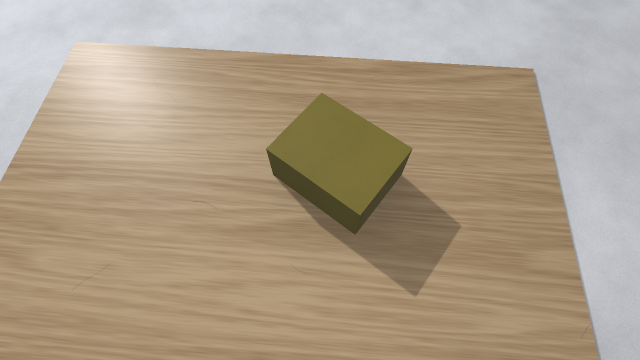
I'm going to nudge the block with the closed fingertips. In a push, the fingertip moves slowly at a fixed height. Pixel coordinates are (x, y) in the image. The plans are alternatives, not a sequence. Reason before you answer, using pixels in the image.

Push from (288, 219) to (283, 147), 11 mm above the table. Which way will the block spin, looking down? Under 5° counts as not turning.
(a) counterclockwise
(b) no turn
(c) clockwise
Center of mass: (338, 162)
Looking along the push, its line passes 28 mm left of the center of mass.
Pushing on the left turns it clockwise.
Answer: c

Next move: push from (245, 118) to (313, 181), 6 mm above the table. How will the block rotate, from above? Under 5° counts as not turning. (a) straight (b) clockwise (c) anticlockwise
Center of mass: (338, 162)
Looking along the push, its line passes 14 mm right of the center of mass.
Pushing on the right turns it counterclockwise.
Answer: c

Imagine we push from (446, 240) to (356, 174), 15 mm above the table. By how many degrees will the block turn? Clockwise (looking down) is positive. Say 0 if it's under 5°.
Center of mass: (338, 162)
The line of the push goes through the center of mass.
That leaves almost no lever to turn it.
Answer: 0

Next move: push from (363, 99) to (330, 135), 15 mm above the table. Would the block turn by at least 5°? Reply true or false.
Center of mass: (338, 162)
Looking along the push, its line passes 13 mm right of the center of mass.
Pushing on the right turns it counterclockwise.
Answer: true

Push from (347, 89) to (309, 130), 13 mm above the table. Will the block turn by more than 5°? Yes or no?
Center of mass: (338, 162)
Looking along the push, its line passes 25 mm right of the center of mass.
Pushing on the right turns it counterclockwise.
Answer: Yes

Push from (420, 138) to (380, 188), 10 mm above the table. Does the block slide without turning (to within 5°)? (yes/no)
Center of mass: (338, 162)
Looking along the push, its line passes 25 mm left of the center of mass.
Pushing on the left turns it clockwise.
Answer: no
